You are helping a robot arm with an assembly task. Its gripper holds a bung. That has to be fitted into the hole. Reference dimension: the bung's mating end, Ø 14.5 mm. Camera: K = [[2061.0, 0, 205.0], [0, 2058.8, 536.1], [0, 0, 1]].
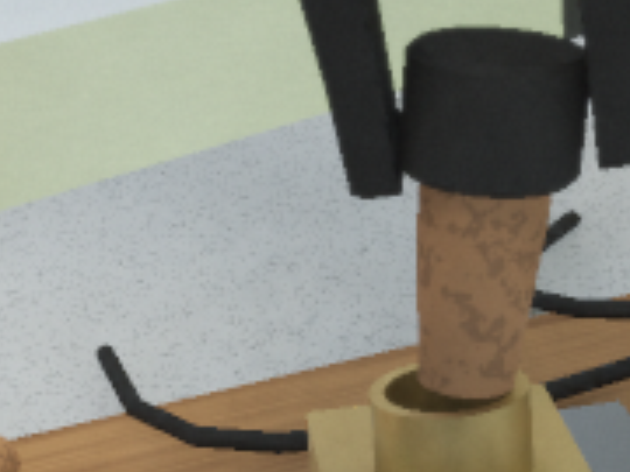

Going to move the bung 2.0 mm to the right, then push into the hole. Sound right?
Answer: No. That move goes the wrong way. Swing the bung's top 9 degrees to the left, pivoting on its leading end. Shift the bung 2.0 mm to the left. Then guide it straight in.
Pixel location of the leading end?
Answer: (465, 379)
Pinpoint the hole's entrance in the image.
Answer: (448, 387)
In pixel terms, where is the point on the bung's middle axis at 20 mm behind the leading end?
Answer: (482, 213)
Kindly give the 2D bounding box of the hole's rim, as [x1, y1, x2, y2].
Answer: [383, 363, 514, 412]
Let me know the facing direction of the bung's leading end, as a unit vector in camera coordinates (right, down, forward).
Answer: [-0.04, 0.89, 0.45]
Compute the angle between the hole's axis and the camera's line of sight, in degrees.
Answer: 68
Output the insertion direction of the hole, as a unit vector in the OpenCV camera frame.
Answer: [0.11, 0.90, 0.43]
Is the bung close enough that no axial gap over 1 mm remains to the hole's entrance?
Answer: yes
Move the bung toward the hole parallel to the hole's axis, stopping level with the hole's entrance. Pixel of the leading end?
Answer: (466, 387)
